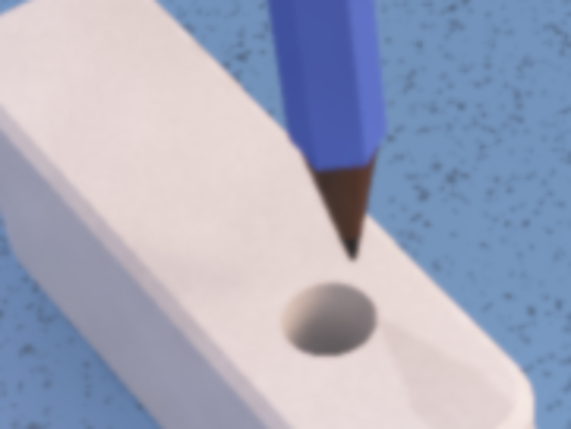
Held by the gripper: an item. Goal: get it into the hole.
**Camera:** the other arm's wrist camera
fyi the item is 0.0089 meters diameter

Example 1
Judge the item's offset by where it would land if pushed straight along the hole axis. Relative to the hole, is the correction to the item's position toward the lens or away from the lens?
Toward the lens
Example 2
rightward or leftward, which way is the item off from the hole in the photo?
rightward
